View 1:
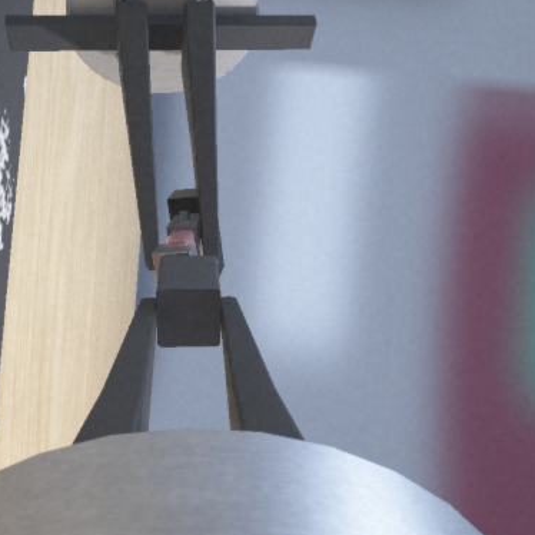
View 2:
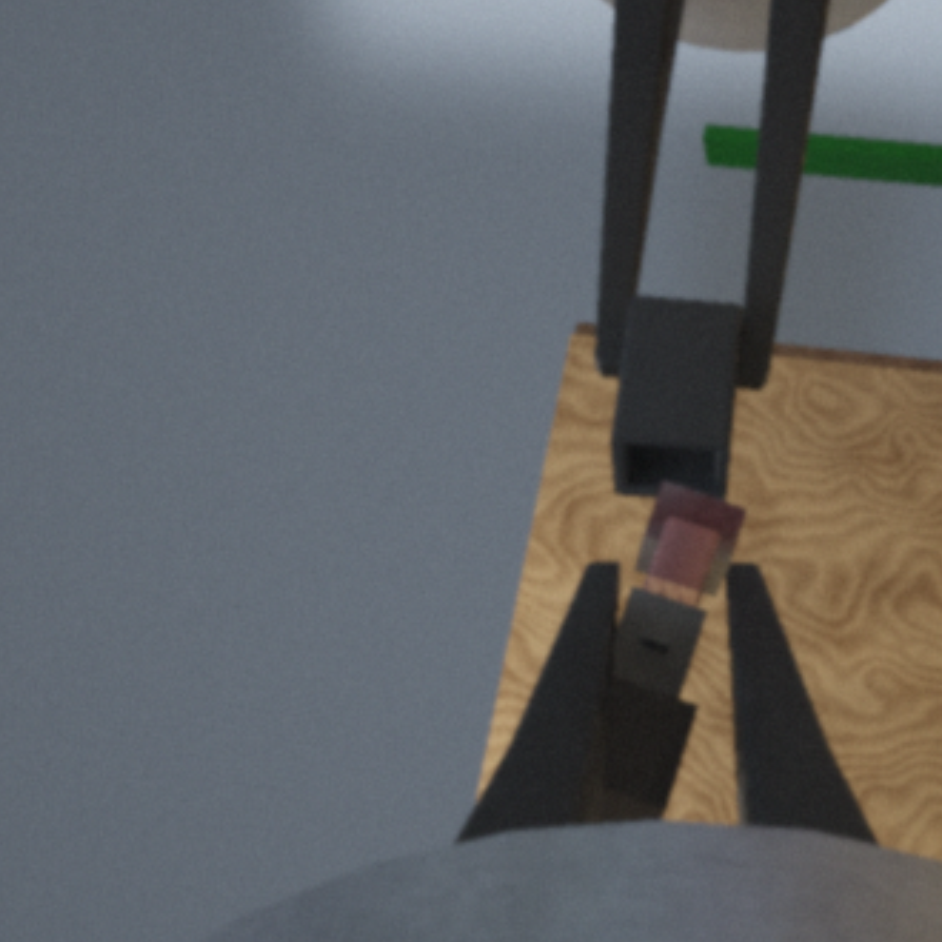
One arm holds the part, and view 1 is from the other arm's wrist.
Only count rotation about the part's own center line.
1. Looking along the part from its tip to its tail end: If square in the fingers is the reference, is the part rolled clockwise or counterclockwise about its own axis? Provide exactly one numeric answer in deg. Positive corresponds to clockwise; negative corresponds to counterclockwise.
-7
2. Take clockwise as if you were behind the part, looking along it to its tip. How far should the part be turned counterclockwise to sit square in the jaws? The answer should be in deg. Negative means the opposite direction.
7
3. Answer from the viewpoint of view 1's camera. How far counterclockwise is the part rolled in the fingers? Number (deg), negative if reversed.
7
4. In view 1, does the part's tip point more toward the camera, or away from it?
toward
